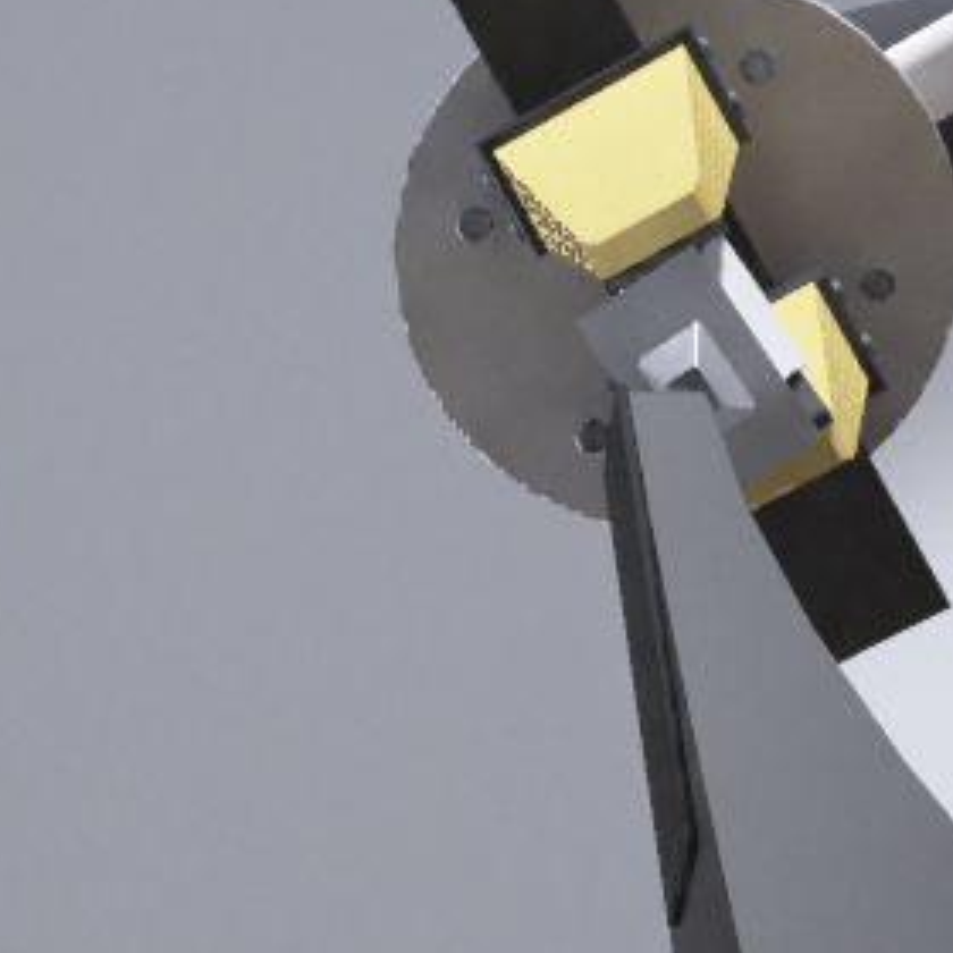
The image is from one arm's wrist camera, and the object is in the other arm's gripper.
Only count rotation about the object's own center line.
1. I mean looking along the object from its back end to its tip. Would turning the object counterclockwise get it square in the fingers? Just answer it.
Yes
